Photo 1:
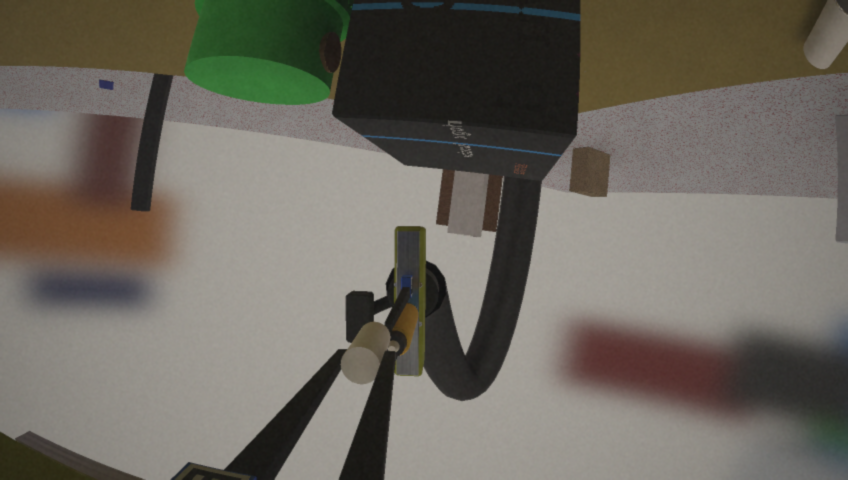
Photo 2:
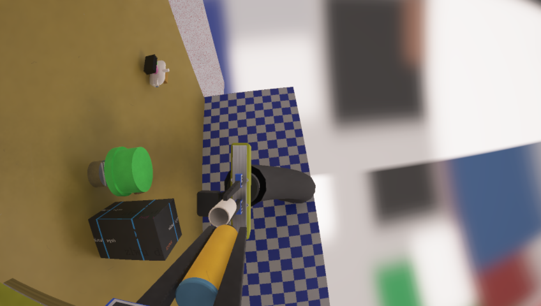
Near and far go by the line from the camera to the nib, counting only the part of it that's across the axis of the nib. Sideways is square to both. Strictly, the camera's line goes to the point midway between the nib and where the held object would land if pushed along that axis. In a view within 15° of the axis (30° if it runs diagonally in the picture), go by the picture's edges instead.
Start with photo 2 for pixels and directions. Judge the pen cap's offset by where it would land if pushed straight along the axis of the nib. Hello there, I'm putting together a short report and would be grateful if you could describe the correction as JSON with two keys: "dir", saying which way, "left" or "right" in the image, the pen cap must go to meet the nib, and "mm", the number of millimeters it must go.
{"dir": "right", "mm": 11.2}
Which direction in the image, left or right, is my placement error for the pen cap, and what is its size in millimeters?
Left, 11.2 mm
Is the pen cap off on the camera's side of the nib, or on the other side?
the camera's side
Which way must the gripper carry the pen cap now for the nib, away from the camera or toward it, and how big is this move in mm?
Away from the camera, 3.2 mm.
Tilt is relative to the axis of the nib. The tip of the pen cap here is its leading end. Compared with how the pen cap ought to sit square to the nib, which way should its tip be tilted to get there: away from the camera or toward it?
Away from the camera
